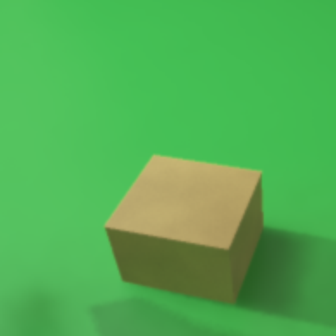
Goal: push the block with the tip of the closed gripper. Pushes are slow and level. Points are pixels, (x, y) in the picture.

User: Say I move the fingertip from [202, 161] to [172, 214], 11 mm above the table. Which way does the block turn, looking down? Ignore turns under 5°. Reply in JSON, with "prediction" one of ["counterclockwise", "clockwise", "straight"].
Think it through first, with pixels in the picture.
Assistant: In the picture, it goes mostly down.
The center of mass is at [192, 226]. Projected to the push's height, it's at [193, 233].
The push's line passes left of the center of mass.
Pushing down, left of the center of mass, turns it counterclockwise.
Answer: {"prediction": "counterclockwise"}
